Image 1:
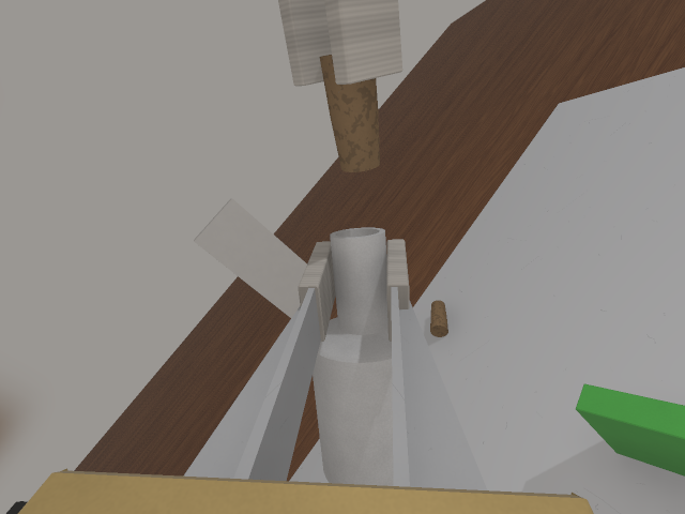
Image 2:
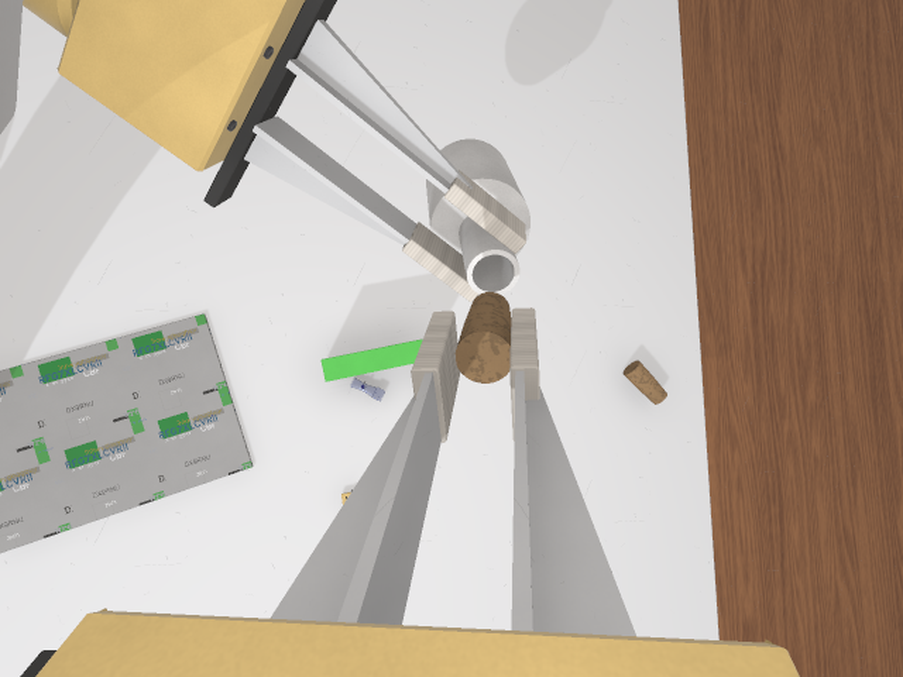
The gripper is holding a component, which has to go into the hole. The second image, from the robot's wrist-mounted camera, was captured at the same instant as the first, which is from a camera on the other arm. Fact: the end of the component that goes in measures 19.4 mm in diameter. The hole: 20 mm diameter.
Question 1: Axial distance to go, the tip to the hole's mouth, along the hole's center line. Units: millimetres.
29 mm
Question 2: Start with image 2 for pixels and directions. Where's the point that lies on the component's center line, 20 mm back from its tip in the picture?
[487, 330]
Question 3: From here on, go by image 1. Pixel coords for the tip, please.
[360, 166]
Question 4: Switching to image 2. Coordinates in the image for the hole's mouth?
[493, 273]
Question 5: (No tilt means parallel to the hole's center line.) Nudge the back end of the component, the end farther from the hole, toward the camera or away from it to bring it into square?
Away from it
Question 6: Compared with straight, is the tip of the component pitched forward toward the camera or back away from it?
The tip is pitched back away from the camera.
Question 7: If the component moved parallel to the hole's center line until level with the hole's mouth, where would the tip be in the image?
[482, 275]
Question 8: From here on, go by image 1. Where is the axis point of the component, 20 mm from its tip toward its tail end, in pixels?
[354, 117]
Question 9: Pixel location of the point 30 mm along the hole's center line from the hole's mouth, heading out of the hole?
[352, 164]
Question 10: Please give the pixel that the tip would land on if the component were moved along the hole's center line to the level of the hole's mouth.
[365, 233]
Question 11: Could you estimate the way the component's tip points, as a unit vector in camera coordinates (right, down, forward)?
[0.14, 0.87, 0.47]
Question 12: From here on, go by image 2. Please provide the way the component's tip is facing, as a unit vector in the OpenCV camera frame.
[0.12, -0.44, 0.89]
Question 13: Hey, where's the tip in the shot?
[490, 310]
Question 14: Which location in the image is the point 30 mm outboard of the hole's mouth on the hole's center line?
[503, 309]
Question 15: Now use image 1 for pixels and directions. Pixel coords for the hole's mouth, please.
[357, 232]
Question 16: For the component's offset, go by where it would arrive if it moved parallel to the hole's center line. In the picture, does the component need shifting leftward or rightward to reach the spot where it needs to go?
It needs shifting leftward.
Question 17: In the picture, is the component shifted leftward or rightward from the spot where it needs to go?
It's shifted rightward.
